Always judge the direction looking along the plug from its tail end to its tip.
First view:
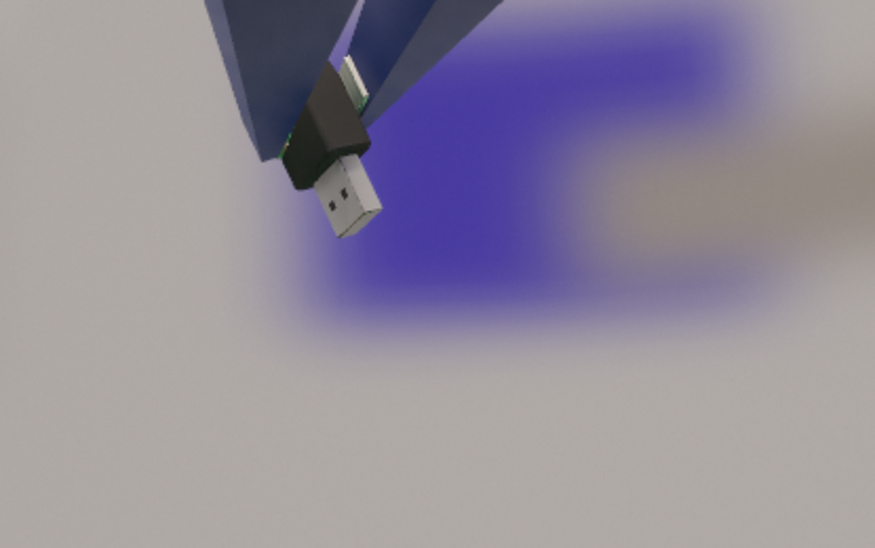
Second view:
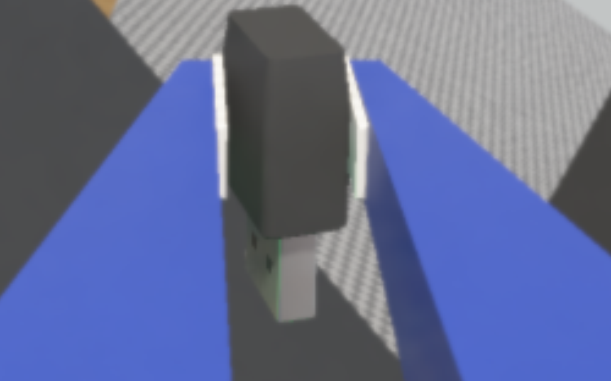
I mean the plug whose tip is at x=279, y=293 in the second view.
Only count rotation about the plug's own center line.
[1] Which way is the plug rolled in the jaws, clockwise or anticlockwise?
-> Anticlockwise
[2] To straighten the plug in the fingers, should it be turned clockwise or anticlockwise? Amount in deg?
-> 16 degrees clockwise
